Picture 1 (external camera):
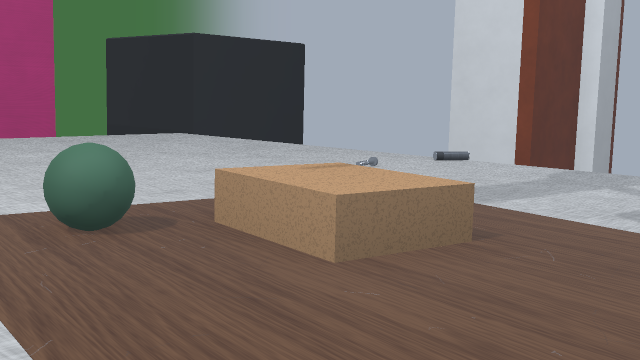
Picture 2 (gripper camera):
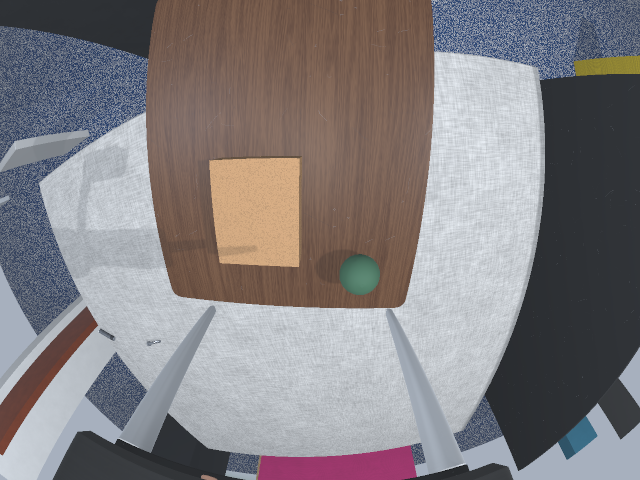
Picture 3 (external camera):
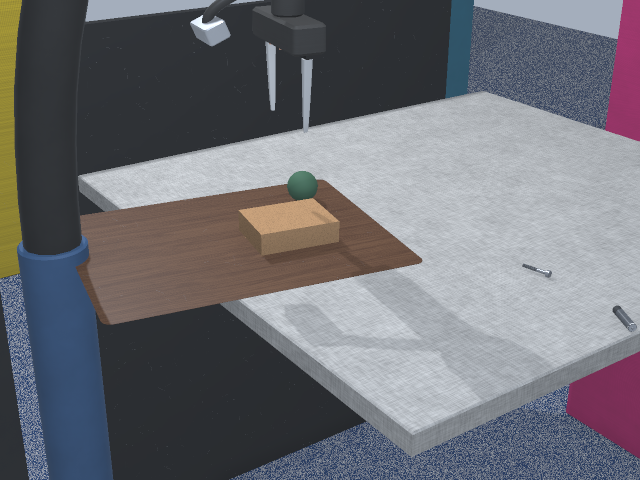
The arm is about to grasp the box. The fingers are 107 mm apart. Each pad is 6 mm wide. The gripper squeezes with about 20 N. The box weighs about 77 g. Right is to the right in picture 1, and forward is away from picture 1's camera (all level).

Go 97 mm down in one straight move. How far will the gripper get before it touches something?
All the way
